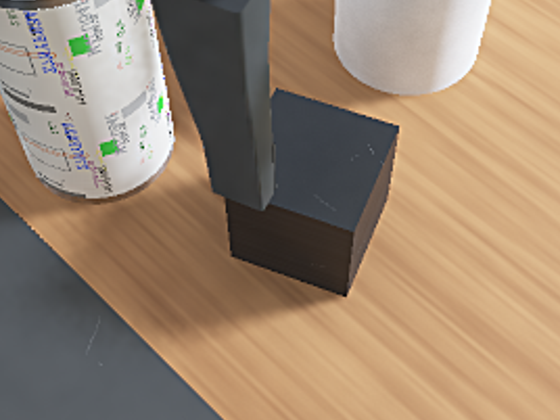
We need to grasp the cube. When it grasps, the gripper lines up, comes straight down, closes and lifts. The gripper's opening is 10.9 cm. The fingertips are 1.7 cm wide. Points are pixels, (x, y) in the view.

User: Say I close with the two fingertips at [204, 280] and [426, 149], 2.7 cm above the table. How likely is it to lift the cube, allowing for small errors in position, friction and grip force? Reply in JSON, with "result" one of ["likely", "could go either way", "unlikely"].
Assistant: {"result": "likely"}
